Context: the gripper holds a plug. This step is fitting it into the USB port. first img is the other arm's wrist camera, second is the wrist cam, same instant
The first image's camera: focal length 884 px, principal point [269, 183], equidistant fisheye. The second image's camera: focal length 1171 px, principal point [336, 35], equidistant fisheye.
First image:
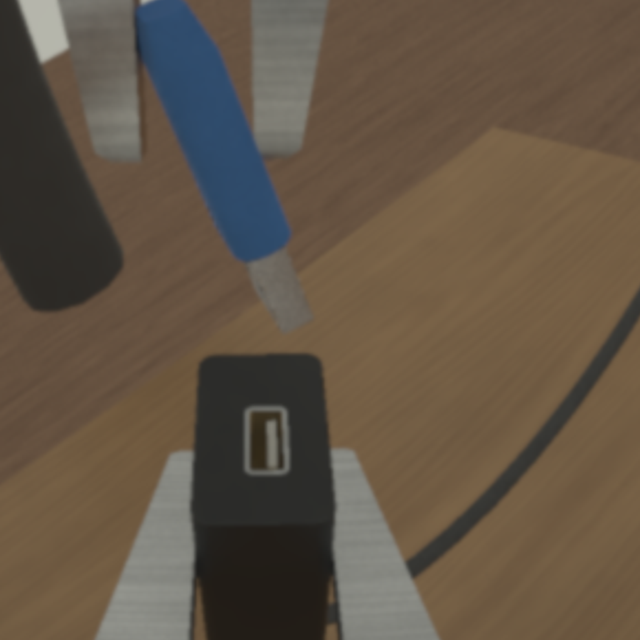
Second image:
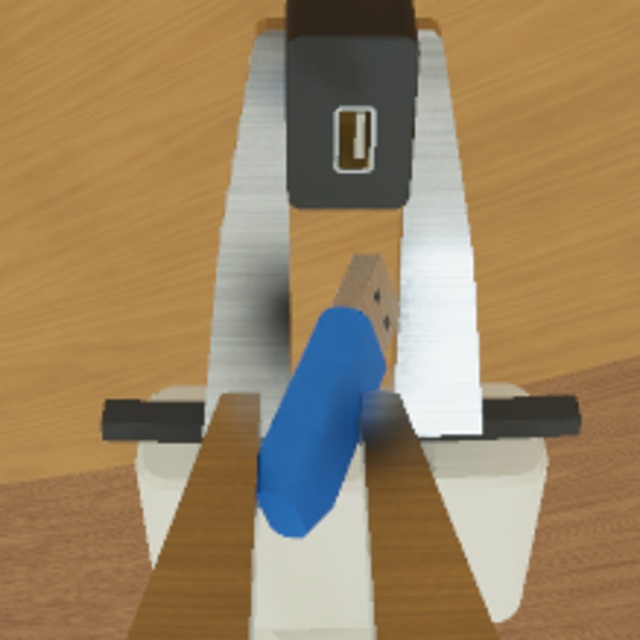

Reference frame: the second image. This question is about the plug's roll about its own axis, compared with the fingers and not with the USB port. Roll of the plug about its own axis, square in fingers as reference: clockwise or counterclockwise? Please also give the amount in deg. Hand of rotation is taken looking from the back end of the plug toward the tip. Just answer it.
Counterclockwise, 17°
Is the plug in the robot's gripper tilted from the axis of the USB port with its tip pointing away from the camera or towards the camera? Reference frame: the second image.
Away
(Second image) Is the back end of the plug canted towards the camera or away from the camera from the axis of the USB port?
Towards
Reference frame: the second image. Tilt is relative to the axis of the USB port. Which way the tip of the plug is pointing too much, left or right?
It points too much to the right.
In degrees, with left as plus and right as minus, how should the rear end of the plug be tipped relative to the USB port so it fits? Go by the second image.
-19°
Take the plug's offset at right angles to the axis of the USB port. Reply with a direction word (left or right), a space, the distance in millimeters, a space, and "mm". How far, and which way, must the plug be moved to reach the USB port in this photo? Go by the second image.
left 2.4 mm
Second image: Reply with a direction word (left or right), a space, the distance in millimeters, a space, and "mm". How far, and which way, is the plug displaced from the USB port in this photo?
right 2.4 mm
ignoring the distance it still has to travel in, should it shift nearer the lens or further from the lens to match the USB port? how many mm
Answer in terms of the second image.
nearer the lens, 2.9 mm
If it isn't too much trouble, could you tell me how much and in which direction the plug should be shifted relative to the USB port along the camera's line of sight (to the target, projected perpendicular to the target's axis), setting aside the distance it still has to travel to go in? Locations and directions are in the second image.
2.9 mm toward the camera
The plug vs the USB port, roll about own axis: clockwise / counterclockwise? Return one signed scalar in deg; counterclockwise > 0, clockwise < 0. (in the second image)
18
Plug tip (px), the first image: [284, 305]
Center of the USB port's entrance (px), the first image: [266, 439]
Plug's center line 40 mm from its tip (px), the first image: [168, 29]
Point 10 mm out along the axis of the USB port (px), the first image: [265, 394]
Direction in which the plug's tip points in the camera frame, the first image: [0.33, 0.83, 0.46]
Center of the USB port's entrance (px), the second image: [354, 140]
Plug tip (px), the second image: [378, 283]
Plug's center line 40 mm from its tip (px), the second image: [288, 498]
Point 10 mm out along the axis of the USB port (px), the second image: [356, 181]
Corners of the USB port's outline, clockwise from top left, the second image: [339, 110], [371, 110], [369, 169], [338, 169]
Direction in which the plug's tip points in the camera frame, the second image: [0.30, -0.52, 0.80]
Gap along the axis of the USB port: 29.0 mm
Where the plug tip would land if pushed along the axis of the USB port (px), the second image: [370, 152]
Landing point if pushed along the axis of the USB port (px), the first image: [283, 452]
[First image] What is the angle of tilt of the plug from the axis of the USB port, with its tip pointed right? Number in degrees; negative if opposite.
19
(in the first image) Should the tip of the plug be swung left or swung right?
It should be swung left.
